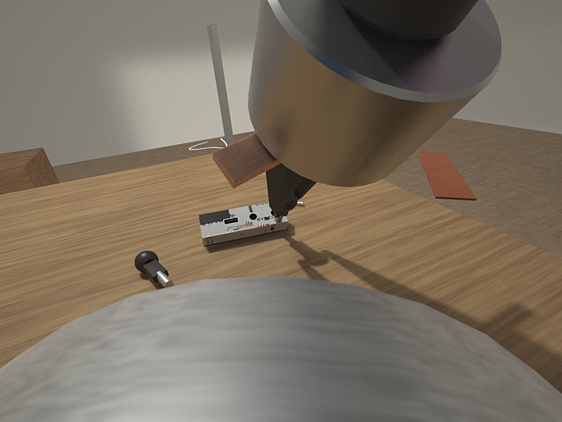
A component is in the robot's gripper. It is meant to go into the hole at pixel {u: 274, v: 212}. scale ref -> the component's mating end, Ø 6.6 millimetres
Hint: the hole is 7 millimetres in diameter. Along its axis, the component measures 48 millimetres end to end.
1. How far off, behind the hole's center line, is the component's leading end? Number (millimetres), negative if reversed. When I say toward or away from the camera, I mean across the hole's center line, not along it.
-8
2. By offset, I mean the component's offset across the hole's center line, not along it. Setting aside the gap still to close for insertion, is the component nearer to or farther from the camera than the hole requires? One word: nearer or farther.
nearer
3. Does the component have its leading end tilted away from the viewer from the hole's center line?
Yes
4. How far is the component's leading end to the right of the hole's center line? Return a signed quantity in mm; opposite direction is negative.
4
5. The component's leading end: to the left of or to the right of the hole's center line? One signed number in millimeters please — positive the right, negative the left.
4
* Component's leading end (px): (278, 219)
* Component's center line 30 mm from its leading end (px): (283, 205)
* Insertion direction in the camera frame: [-0.08, 0.52, 0.85]
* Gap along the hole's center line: 2 mm
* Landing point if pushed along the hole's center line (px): (277, 220)
